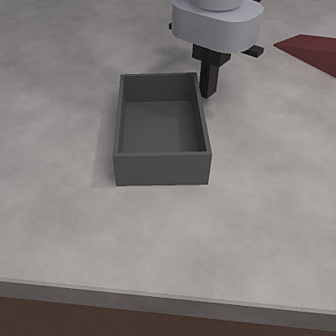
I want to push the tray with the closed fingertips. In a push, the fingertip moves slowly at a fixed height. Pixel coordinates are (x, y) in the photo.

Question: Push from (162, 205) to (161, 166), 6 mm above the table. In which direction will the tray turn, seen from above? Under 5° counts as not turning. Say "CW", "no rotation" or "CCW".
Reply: no rotation
